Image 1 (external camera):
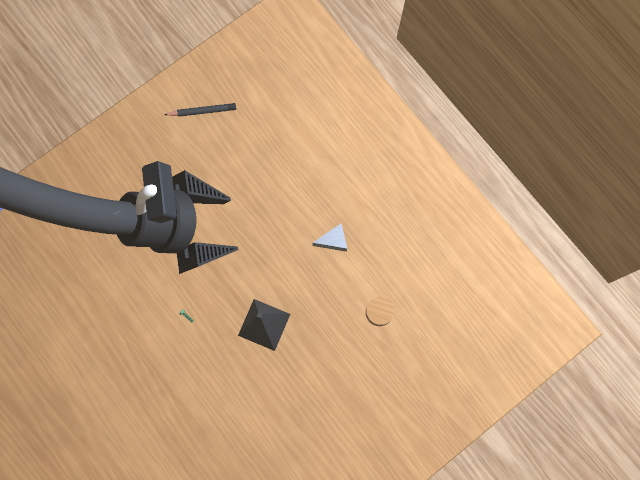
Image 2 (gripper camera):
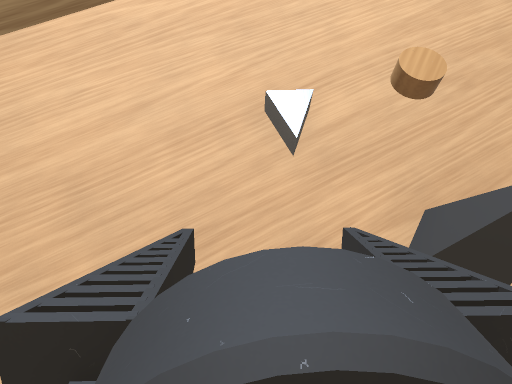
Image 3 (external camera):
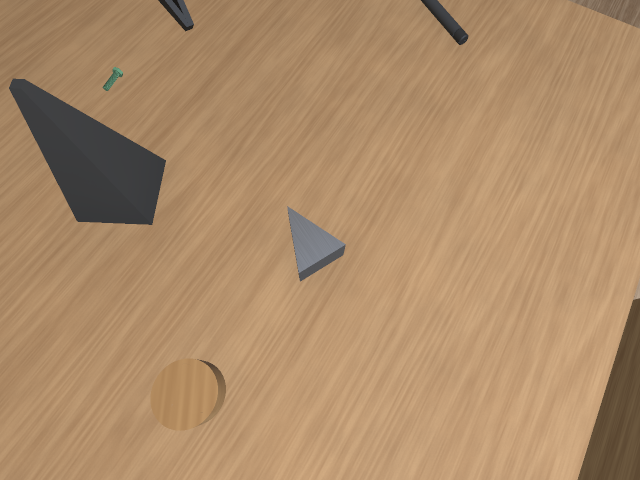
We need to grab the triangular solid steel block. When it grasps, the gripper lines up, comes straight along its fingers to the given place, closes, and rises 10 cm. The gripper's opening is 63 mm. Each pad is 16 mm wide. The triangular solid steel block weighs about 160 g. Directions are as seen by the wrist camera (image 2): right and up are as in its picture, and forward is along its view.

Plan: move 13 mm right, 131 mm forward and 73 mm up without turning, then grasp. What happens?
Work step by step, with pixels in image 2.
Open fingertips: (238, 126) and (319, 126)
Their height above the table: 11 mm
Way in: clear.
The fingers overlap it by 23 mm from their tips.
Width at the pads: 19 mm
Once gripped, the pads press on it about 20° from head-on.
Weight: about 160 g
Center of mass: (290, 115)
The pads can hold that.
Answer: It's held firmly, and lifts cleanly.

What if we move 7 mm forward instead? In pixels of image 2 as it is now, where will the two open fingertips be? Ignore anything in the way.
(197, 243) and (337, 242)

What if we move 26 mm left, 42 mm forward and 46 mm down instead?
(159, 319) and (276, 318)

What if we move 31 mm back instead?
(180, 258) and (361, 256)

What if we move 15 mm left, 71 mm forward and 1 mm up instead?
(188, 227) and (291, 227)
